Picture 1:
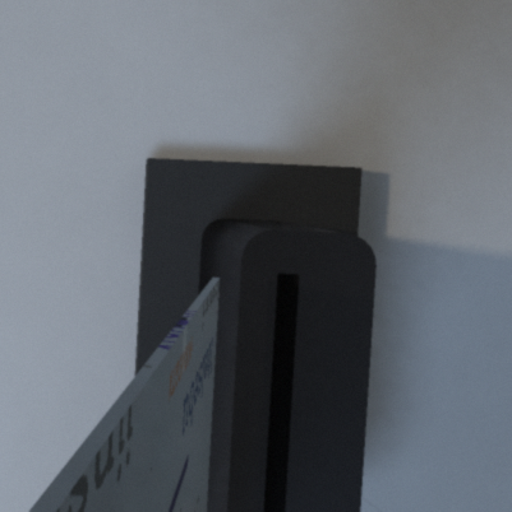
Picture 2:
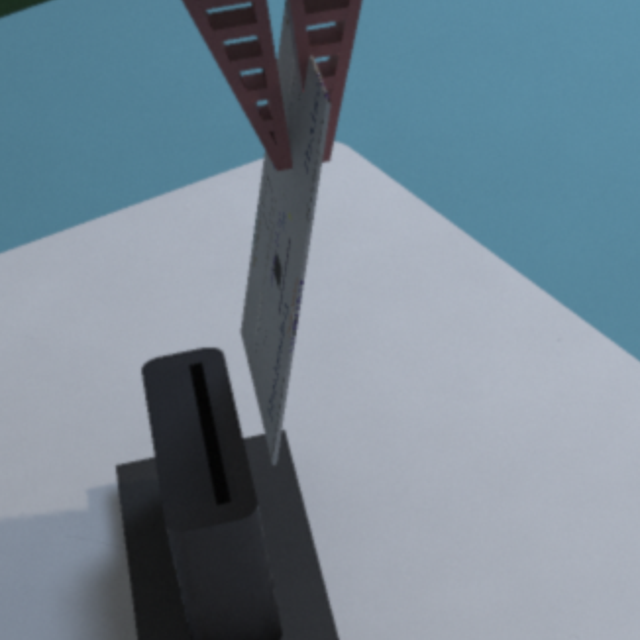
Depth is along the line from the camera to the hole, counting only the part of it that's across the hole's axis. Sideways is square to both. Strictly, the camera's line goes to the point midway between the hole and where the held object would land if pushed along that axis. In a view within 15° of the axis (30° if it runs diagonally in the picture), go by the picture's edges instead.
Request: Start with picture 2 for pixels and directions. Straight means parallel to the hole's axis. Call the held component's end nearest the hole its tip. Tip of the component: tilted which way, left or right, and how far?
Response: 15° to the left
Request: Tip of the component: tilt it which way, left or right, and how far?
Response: 15° to the right
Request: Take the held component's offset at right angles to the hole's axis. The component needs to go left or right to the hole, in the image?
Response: Left
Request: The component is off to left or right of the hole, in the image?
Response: Right
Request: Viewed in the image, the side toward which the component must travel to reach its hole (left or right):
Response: Left
